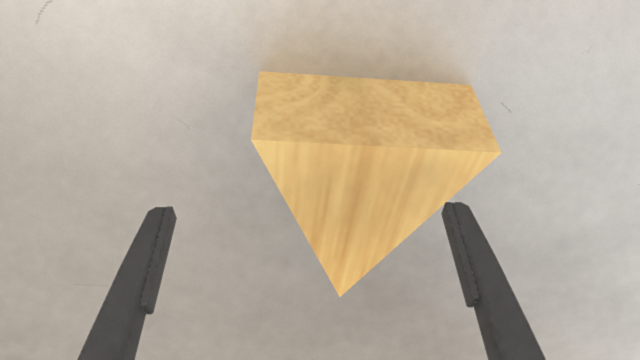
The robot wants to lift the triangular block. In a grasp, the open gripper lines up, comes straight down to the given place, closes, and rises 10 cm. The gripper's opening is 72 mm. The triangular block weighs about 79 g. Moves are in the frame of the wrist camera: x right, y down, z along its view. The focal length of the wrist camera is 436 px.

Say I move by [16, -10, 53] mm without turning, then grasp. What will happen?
It's held firmly, and lifts cleanly.

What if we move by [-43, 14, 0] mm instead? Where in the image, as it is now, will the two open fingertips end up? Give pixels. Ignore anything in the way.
[15, 263] and [285, 258]

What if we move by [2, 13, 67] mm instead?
[232, 229] and [402, 226]

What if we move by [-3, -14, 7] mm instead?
[171, 160] and [425, 157]

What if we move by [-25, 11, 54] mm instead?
[157, 230] and [340, 227]

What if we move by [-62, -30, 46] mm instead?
[49, 121] and [242, 119]

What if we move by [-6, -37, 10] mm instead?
[167, 80] and [413, 78]
